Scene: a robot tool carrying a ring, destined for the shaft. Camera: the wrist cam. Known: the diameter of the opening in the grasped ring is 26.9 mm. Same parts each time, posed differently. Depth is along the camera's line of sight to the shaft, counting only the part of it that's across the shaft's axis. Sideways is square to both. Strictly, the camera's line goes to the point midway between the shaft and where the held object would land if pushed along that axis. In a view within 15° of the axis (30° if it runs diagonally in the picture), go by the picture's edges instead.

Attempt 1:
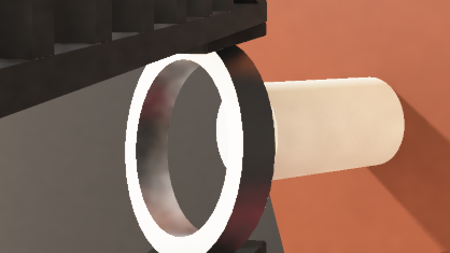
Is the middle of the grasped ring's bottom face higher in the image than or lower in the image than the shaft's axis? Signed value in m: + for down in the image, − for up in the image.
0.0015

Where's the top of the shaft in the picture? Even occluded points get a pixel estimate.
[245, 133]

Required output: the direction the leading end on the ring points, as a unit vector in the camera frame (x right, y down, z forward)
[0.77, 0.12, 0.63]

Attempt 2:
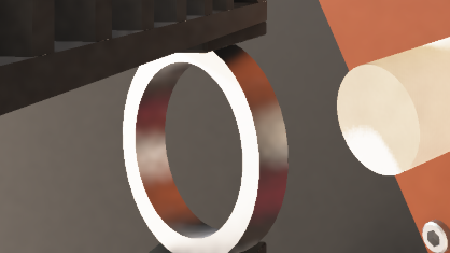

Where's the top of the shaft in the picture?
[376, 120]

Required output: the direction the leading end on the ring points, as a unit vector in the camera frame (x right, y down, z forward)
[0.70, 0.00, 0.71]

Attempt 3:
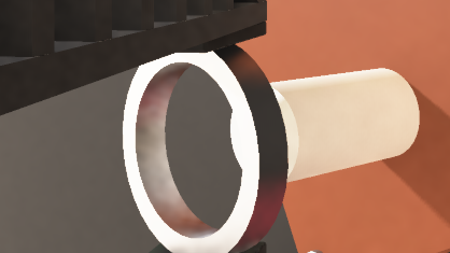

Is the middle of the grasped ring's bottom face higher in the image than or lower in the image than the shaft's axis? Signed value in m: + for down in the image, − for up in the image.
0.0000

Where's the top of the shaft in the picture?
[263, 135]

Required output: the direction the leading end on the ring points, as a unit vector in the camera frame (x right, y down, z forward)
[0.70, 0.00, 0.71]

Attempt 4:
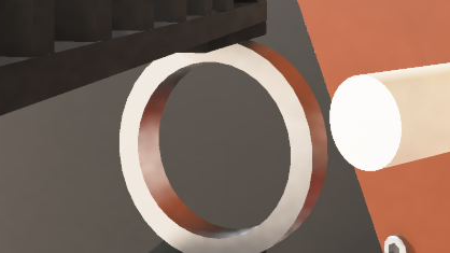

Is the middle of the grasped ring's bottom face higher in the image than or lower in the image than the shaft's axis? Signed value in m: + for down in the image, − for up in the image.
-0.0008

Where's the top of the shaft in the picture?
[364, 122]

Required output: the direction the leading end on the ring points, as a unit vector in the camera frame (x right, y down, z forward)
[0.40, 0.02, 0.92]

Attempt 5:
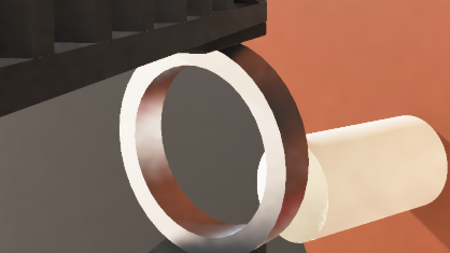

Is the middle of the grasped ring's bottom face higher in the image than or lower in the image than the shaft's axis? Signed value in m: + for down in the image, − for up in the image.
-0.0099

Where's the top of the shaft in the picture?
[291, 190]

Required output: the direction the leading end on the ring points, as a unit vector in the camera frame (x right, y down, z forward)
[0.57, -0.10, 0.82]
